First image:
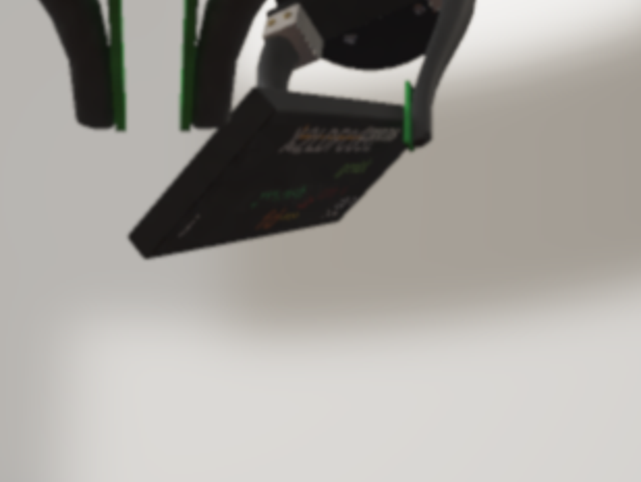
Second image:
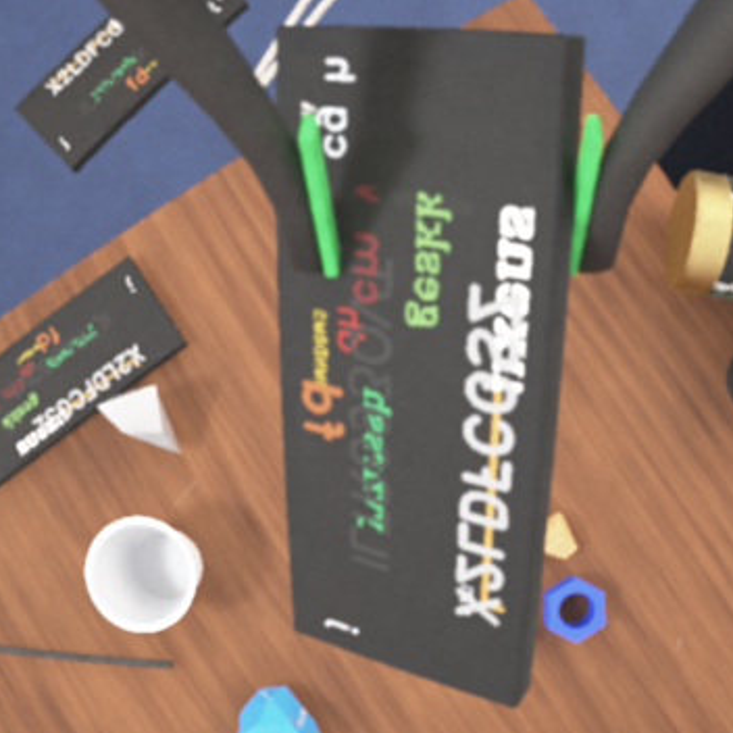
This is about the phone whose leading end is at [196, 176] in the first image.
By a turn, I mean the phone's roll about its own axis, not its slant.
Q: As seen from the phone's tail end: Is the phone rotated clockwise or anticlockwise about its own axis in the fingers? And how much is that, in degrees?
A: clockwise, 25.5 degrees
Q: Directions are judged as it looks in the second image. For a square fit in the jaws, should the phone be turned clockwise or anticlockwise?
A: anticlockwise
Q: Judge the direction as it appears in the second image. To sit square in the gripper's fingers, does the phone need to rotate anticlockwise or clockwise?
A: anticlockwise
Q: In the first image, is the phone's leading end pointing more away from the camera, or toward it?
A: toward
